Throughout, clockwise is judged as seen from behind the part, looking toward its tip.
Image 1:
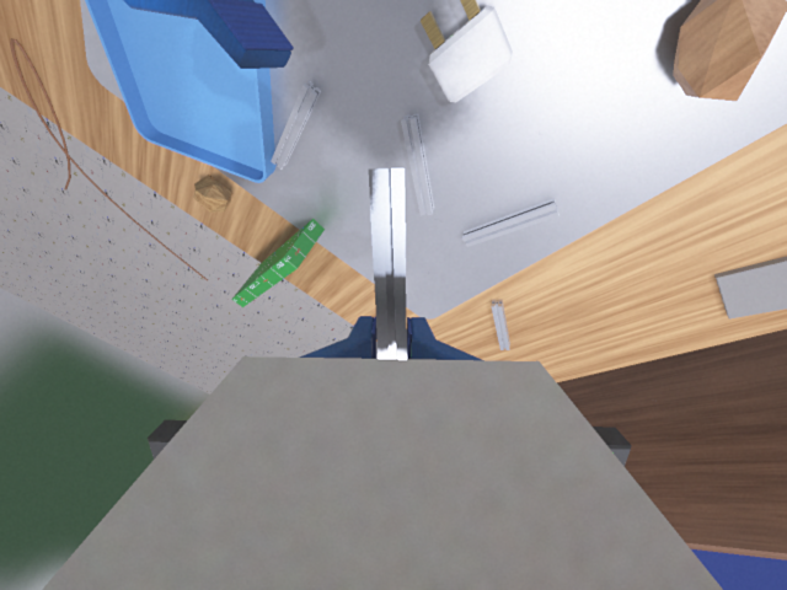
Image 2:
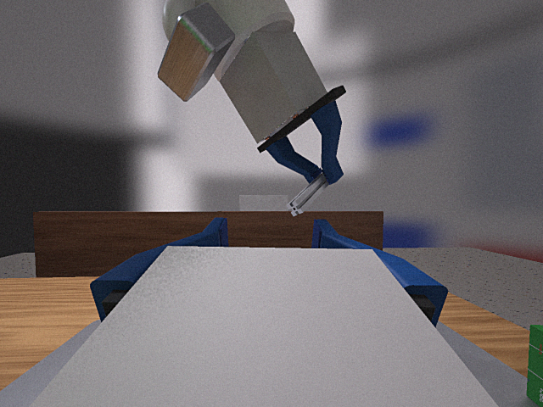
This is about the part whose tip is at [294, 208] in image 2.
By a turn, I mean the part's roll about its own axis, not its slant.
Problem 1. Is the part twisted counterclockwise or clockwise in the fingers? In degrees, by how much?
3 degrees clockwise

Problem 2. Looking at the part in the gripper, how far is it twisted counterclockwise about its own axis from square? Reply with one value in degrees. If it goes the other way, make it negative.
-3
